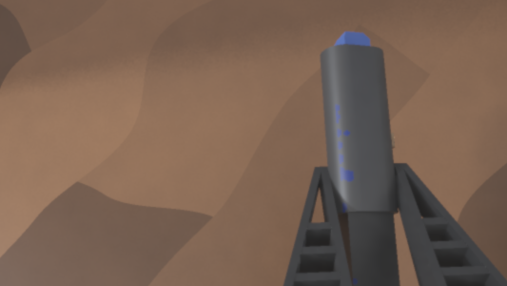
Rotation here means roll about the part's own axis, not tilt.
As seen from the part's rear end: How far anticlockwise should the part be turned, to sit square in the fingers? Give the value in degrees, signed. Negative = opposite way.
16.8

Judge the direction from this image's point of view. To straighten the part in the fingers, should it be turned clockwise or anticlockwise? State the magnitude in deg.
16.8° anticlockwise

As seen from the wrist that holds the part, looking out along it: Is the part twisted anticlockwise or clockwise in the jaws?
Clockwise
